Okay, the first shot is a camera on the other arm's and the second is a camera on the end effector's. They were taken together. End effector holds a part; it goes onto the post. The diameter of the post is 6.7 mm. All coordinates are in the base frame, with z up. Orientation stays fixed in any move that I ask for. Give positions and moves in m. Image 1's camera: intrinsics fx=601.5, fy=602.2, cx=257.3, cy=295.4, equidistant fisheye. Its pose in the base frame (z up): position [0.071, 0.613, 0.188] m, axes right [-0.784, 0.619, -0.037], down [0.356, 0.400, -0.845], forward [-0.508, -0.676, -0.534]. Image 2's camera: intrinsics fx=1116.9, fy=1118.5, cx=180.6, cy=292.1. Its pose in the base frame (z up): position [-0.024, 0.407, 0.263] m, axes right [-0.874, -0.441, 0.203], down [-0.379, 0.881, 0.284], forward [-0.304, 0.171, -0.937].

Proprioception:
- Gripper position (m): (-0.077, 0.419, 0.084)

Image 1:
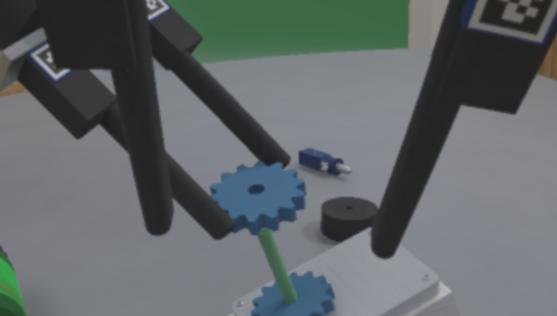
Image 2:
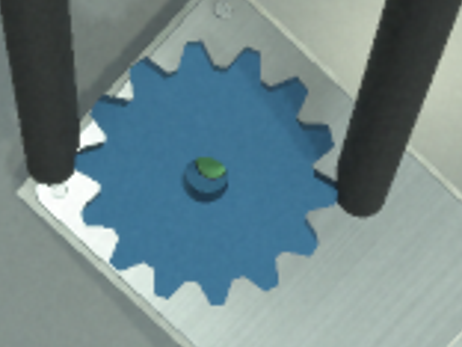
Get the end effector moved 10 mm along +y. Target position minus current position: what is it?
(0.000, 0.010, 0.000)
